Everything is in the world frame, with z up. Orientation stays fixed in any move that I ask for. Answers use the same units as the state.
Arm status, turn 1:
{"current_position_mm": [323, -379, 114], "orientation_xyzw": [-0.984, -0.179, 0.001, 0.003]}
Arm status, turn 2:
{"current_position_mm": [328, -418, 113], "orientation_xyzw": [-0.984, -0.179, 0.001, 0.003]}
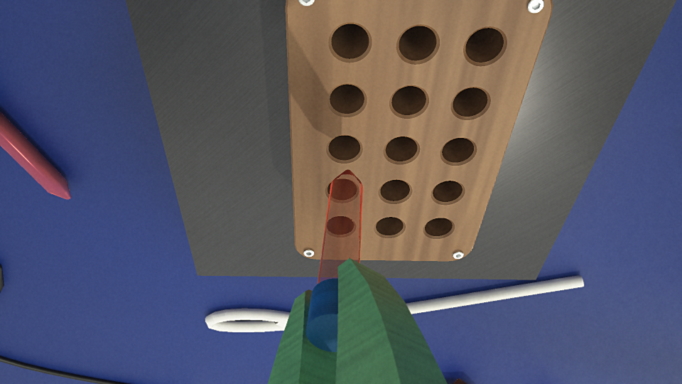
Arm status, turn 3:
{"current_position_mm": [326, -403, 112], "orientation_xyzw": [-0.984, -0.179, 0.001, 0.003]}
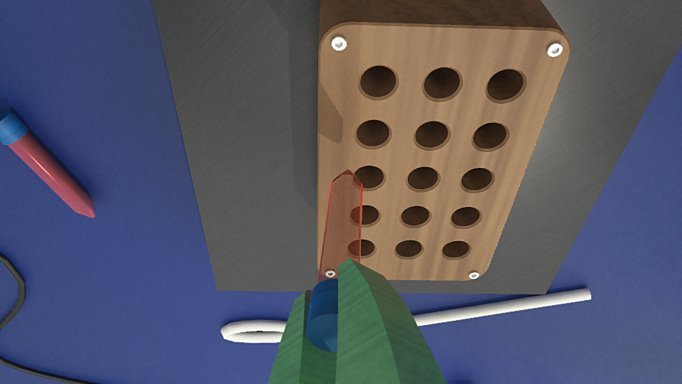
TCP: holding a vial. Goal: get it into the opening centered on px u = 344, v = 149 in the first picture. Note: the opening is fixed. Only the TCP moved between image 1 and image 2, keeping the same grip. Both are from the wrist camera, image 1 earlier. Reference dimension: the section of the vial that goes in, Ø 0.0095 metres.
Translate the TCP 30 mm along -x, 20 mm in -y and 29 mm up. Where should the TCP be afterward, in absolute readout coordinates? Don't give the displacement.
[296, -423, 141]

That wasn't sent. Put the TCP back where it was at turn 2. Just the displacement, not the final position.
[2, -15, 1]

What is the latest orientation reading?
[-0.984, -0.179, 0.001, 0.003]
